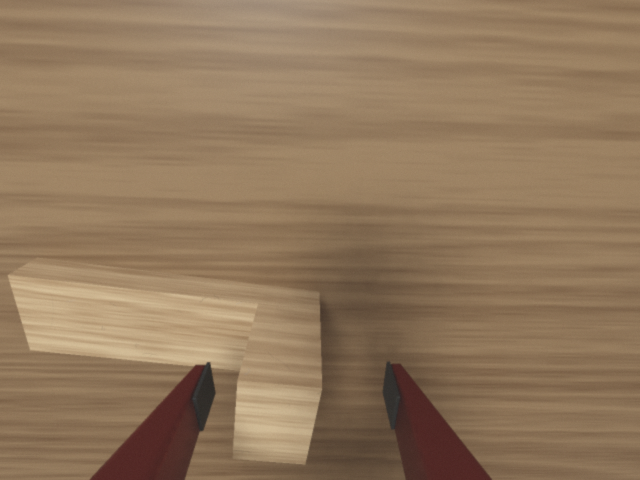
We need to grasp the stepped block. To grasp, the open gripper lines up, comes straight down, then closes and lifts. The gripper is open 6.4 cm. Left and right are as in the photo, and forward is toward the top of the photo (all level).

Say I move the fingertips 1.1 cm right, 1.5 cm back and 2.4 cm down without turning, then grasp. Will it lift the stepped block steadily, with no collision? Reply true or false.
false
